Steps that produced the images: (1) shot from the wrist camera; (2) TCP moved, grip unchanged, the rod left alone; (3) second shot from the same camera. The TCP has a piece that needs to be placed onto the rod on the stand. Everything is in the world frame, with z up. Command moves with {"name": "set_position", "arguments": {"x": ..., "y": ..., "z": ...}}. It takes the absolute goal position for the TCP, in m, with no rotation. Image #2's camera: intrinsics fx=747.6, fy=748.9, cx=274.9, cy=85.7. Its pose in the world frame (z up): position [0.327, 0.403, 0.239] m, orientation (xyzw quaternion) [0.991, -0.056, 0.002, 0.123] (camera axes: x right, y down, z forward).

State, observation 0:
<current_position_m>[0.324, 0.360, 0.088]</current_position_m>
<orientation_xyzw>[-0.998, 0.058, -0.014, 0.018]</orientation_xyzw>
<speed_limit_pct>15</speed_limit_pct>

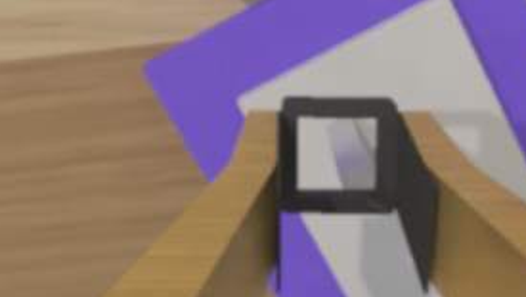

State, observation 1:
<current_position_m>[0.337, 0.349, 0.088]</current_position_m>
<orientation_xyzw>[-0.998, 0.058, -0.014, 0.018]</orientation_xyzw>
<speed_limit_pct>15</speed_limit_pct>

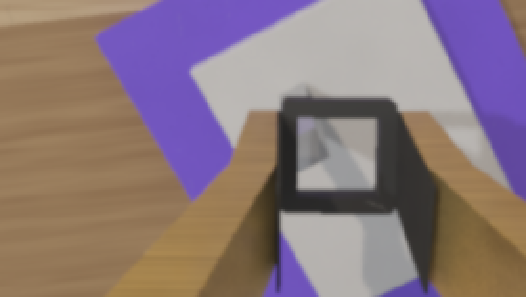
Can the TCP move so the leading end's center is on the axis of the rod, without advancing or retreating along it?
{"name": "set_position", "arguments": {"x": 0.331, "y": 0.343, "z": 0.088}}
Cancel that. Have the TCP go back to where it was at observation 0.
{"name": "set_position", "arguments": {"x": 0.324, "y": 0.360, "z": 0.088}}
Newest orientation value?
[-0.998, 0.058, -0.014, 0.018]
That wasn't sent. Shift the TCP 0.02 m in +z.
{"name": "set_position", "arguments": {"x": 0.337, "y": 0.349, "z": 0.108}}
